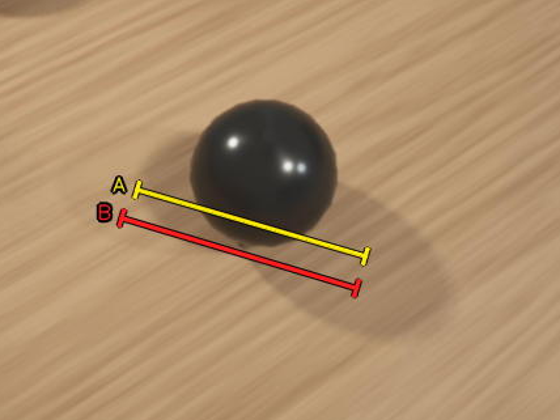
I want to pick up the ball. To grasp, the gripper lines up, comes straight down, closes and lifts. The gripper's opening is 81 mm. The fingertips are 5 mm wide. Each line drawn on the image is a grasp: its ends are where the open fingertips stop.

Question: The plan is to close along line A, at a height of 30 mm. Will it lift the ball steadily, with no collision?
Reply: No
